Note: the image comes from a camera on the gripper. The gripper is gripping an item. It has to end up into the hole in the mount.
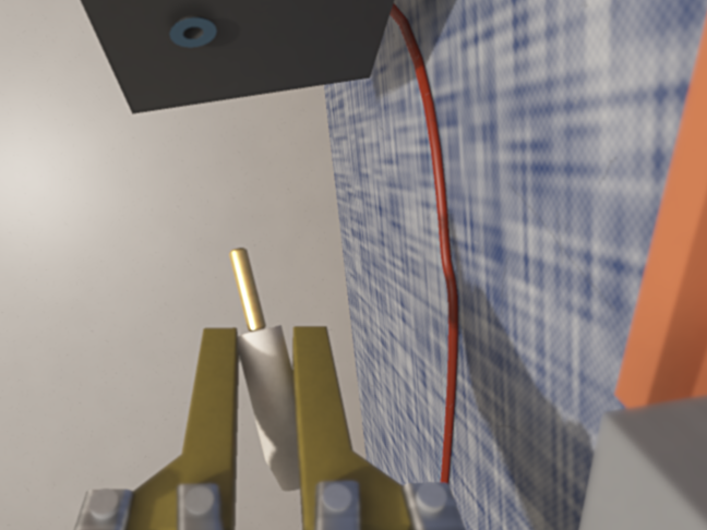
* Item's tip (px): (237, 249)
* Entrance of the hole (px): (193, 33)
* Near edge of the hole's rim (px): (192, 26)
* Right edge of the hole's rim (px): (203, 31)
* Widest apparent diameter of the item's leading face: 13 px
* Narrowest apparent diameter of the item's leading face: 2 px
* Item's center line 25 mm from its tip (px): (265, 362)
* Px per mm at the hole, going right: 4.6
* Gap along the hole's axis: 47.7 mm
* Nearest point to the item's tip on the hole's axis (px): (227, 245)
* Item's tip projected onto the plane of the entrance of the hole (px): (203, 42)
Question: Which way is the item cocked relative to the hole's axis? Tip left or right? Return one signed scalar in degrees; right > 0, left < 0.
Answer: -5
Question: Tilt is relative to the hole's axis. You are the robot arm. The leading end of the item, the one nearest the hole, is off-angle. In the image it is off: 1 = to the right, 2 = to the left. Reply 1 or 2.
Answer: 2
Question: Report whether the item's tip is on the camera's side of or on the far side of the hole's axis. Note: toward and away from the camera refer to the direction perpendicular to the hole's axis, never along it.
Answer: Far side
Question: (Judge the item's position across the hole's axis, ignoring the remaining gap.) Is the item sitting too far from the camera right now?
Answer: Yes
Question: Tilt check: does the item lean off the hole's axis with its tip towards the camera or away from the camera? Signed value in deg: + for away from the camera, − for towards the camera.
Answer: -7
